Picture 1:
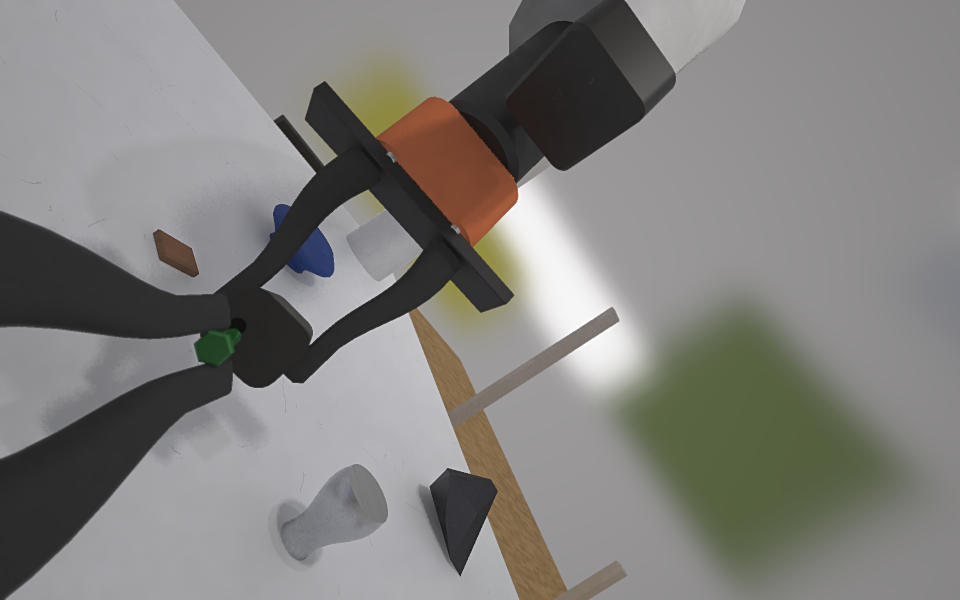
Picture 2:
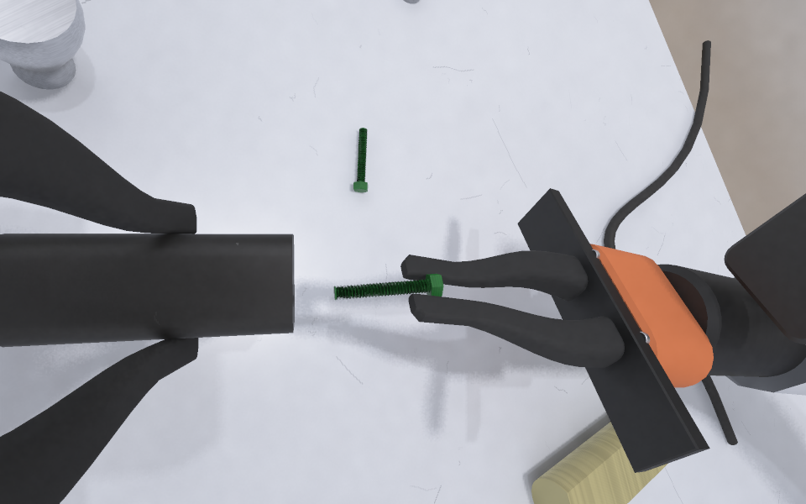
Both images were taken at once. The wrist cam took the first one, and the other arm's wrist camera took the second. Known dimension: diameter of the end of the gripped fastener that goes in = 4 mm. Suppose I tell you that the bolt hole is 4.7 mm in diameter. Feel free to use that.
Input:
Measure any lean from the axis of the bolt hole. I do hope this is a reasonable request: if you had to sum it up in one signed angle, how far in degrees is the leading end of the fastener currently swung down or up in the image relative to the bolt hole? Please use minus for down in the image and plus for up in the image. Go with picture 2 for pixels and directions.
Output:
-2.8°
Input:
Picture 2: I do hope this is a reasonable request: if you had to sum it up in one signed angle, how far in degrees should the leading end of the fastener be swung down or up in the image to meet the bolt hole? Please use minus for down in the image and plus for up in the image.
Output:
+2.8°
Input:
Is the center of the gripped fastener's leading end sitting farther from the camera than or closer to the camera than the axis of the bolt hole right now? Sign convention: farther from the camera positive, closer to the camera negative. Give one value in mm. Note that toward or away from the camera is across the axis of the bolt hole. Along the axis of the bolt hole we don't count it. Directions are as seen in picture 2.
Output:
+0.9
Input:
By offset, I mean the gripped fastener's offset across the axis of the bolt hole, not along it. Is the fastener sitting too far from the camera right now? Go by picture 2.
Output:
Yes
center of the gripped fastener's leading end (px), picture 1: (232, 336)
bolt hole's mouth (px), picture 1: (237, 326)
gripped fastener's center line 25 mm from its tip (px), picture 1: (216, 346)
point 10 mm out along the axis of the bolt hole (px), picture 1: (230, 327)
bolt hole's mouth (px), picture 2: (293, 302)
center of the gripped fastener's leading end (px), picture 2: (334, 293)
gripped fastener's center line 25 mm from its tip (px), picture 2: (424, 286)
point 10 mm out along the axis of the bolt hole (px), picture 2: (332, 301)
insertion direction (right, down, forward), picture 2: [-0.97, 0.01, -0.22]
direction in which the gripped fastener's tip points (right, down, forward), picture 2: [-0.97, 0.06, -0.22]
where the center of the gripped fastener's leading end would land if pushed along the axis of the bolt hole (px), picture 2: (293, 294)
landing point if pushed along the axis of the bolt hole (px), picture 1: (239, 334)
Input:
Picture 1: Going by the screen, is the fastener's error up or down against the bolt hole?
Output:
The error is down on the screen.
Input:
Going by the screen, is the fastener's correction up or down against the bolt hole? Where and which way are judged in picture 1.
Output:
The correction is up on the screen.
